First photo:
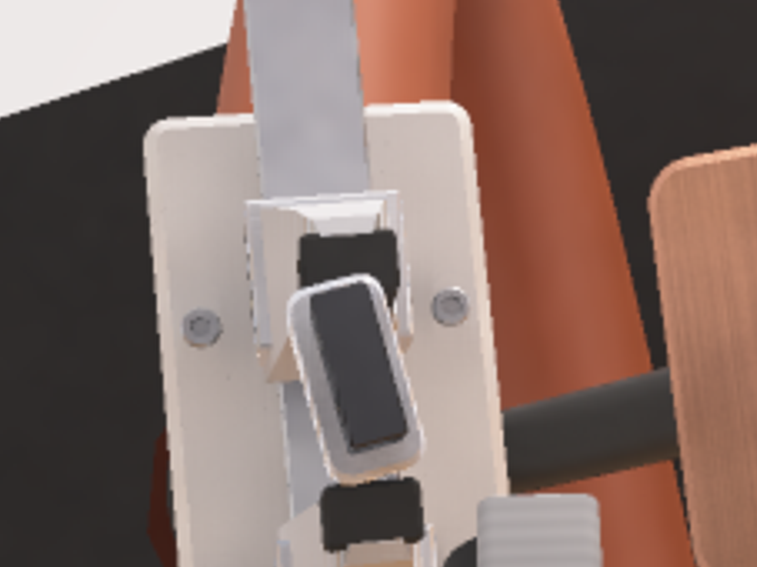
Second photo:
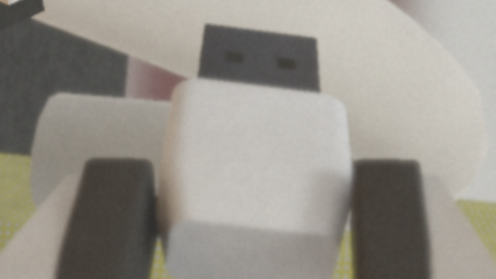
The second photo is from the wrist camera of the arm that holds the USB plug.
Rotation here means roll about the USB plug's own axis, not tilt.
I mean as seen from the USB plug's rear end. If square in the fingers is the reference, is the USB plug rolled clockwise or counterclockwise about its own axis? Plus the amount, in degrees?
Clockwise, 10°
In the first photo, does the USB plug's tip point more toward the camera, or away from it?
Toward
